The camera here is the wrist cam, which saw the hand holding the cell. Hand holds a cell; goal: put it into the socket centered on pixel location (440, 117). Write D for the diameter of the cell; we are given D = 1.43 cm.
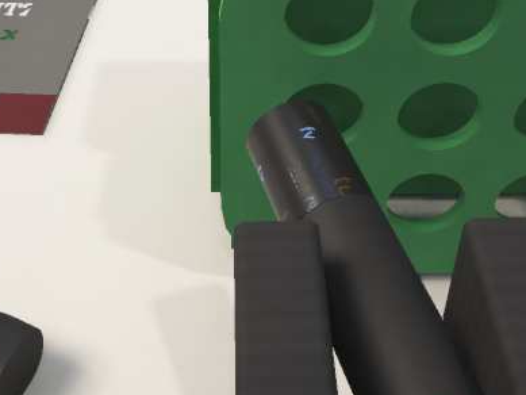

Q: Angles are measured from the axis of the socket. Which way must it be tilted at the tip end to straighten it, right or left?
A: right
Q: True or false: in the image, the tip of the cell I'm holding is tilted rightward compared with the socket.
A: False
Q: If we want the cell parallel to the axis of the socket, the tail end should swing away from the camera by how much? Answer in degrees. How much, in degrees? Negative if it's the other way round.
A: -13
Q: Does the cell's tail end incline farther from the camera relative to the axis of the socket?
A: yes
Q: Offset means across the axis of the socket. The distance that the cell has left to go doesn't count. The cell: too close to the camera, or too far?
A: Too close
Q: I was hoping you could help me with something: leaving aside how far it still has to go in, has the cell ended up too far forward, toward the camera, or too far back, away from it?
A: forward
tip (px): (287, 130)
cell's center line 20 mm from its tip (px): (336, 230)
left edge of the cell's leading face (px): (247, 148)
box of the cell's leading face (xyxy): [246, 98, 329, 161]
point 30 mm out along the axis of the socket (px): (485, 246)
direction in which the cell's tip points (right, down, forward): [-0.31, -0.61, 0.73]
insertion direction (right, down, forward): [-0.01, -0.52, 0.86]
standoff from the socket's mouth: 10.6 mm
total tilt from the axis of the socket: 19 degrees
